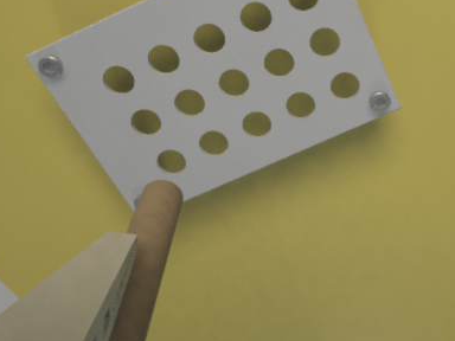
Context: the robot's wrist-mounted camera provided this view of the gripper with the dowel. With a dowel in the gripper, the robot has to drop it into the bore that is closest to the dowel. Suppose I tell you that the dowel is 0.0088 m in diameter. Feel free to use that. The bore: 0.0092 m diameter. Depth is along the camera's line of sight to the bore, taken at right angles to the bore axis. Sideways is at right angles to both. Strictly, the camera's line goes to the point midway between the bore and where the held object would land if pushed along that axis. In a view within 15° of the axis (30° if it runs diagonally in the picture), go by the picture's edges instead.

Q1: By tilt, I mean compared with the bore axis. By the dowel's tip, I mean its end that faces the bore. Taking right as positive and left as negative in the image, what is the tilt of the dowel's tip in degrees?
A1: -3°
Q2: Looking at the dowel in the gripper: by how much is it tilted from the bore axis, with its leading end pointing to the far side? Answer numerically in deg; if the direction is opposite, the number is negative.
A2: -3
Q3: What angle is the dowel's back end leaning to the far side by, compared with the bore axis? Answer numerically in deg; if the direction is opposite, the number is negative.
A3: +3
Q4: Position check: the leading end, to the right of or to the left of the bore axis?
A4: Right
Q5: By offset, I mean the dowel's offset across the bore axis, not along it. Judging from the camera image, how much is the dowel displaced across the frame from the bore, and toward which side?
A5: 3.3 mm toward the right
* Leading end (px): [162, 196]
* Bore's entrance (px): [189, 103]
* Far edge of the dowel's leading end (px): [155, 211]
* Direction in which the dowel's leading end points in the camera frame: [-0.10, -0.46, 0.88]
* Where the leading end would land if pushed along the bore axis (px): [201, 104]
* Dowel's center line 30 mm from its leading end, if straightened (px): [126, 283]
